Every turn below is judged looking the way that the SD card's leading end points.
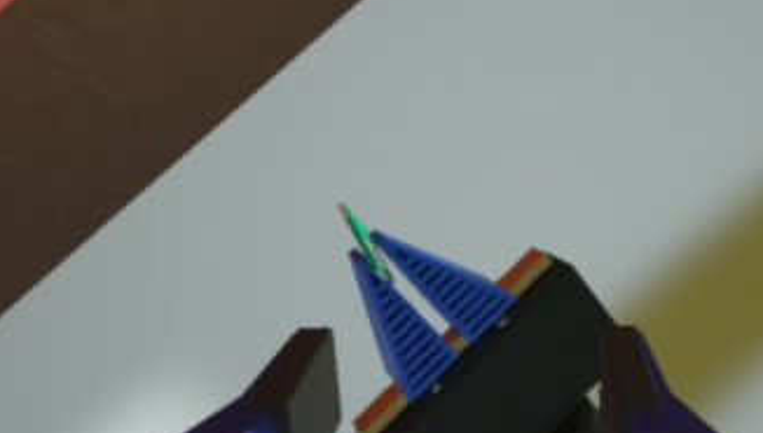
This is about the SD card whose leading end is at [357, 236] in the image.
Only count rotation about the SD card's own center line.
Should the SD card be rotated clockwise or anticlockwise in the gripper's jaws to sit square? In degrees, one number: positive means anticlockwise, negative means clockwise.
-15
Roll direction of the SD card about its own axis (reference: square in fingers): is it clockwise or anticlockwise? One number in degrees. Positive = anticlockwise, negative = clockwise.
15
